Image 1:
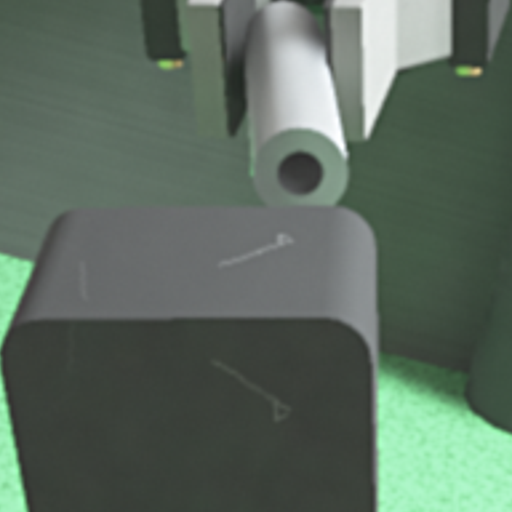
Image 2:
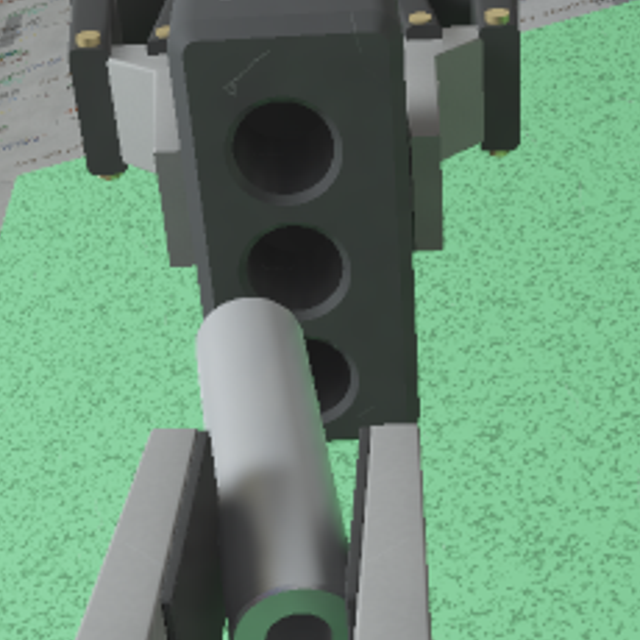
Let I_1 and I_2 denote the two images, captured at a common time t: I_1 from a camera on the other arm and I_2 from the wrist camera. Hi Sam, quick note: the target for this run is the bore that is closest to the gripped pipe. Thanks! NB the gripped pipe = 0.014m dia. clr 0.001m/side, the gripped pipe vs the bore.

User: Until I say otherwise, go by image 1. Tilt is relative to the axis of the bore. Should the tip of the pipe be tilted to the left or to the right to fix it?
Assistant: The tip should be tilted to the left.
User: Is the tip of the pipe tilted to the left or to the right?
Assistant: The tip is tilted to the right.
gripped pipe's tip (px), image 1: (300, 173)
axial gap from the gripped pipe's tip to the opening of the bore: 57.9 mm
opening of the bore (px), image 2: (283, 152)
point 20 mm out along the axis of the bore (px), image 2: (283, 210)
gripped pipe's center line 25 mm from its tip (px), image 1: (292, 111)
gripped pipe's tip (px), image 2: (250, 345)
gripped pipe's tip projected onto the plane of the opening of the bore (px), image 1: (276, 368)
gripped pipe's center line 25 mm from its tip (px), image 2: (268, 453)
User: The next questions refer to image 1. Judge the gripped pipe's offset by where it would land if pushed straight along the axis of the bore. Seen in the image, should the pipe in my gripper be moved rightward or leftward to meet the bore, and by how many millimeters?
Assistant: Leftward, 4.3 mm
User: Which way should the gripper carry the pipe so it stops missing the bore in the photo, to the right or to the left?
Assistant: It should carry it to the left.
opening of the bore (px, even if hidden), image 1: (238, 369)
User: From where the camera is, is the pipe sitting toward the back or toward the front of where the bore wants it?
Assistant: front
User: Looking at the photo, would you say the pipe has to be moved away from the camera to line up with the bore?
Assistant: Yes
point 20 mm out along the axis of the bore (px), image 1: (251, 291)
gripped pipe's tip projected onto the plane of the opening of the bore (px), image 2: (255, 153)
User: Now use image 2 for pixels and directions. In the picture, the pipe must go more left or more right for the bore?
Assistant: More right
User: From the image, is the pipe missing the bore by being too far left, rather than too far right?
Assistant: Yes
